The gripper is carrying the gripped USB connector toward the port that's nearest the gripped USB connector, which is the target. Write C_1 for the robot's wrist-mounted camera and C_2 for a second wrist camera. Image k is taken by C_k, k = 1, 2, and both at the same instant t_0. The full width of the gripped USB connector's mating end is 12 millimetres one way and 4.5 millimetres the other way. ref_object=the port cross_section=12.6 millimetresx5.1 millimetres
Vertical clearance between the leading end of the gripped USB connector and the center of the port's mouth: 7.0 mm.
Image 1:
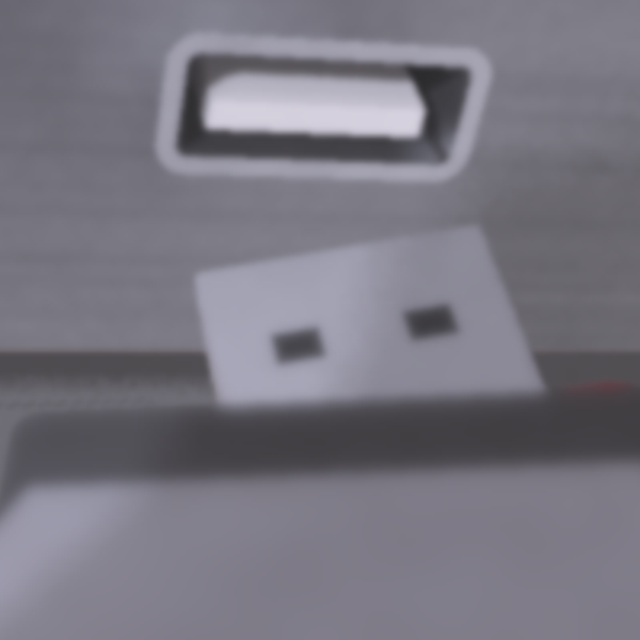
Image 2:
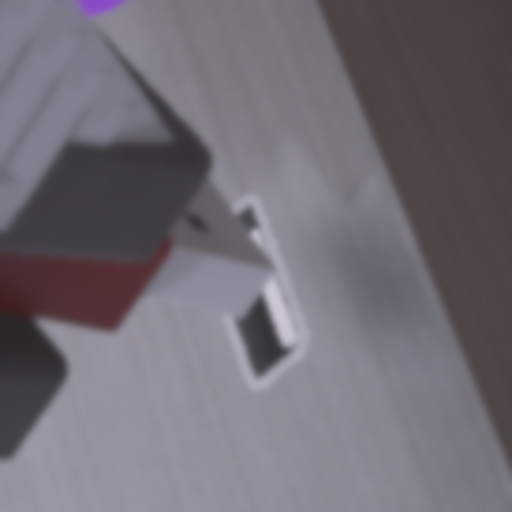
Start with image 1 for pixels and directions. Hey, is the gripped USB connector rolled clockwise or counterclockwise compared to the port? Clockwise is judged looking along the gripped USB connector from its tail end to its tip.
Counterclockwise
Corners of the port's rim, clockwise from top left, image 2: (206, 242), (251, 201), (303, 343), (256, 382)
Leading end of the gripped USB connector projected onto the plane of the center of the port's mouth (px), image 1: (306, 189)
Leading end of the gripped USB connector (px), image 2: (220, 239)
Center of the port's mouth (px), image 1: (324, 111)
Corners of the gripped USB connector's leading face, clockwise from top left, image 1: (193, 270), (479, 220), (480, 304), (206, 353)
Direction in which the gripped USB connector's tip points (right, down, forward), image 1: [-0.20, -0.73, 0.66]
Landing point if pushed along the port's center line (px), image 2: (291, 260)
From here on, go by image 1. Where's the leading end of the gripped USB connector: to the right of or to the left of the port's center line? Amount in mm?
Left, 2 mm
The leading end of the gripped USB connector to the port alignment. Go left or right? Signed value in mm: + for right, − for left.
2
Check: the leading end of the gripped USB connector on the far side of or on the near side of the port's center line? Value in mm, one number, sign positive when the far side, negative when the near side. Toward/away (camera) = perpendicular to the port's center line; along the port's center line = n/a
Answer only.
4
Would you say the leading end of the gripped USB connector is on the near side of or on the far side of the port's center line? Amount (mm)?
Far side, 4 mm
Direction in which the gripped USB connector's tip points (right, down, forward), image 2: [0.64, 0.14, 0.75]
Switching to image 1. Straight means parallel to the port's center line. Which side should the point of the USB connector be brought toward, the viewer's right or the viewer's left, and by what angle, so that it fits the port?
The viewer's left, 2°
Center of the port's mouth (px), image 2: (253, 291)
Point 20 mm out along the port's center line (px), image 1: (445, 424)
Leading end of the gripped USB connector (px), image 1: (341, 287)
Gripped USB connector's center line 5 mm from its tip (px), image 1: (364, 365)
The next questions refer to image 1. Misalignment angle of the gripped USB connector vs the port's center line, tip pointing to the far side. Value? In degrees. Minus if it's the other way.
1
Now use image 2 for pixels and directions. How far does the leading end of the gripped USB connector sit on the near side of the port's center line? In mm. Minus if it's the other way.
3
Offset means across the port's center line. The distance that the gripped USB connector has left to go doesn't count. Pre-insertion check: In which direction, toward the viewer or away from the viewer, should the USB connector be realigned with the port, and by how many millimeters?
Away from the viewer, 3 mm
